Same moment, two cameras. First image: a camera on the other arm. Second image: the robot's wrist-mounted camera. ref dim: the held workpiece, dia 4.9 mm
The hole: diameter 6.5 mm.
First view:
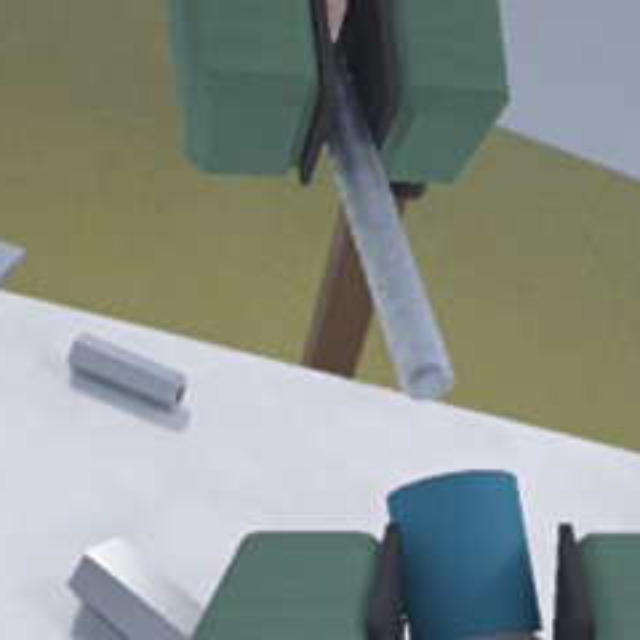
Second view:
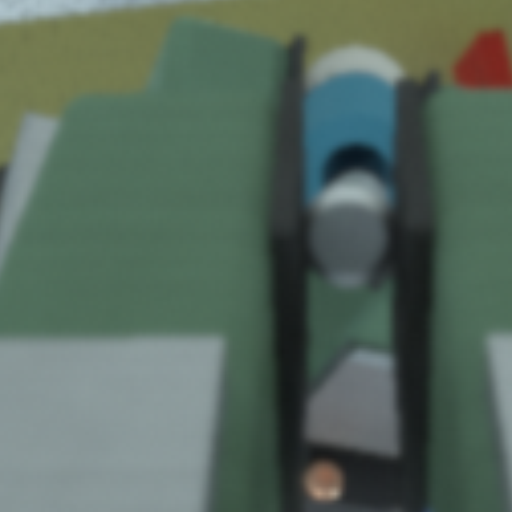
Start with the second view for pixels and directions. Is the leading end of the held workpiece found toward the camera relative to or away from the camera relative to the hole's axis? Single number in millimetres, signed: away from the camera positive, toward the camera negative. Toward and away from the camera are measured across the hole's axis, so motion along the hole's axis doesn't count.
-1.3

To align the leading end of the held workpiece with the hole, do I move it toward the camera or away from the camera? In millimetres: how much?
Away, 1.3 mm

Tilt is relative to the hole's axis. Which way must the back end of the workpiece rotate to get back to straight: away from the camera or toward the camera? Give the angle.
Away from the camera, 19°

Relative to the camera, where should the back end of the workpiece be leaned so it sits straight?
Away from the camera

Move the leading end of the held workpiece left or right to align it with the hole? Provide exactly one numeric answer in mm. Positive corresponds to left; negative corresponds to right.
0.1
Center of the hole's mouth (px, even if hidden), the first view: [451, 489]
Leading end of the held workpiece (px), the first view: [429, 388]
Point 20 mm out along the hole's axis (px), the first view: [415, 276]
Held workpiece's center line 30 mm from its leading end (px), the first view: [356, 165]
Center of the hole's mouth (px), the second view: [356, 176]
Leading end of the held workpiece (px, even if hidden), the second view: [357, 202]
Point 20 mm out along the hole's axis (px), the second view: [358, 266]
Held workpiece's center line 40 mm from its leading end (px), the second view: [350, 228]
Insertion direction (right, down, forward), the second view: [0.02, -0.37, 0.93]
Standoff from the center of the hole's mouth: 9.9 mm
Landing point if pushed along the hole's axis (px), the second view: [356, 162]
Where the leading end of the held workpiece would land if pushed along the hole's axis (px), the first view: [447, 493]
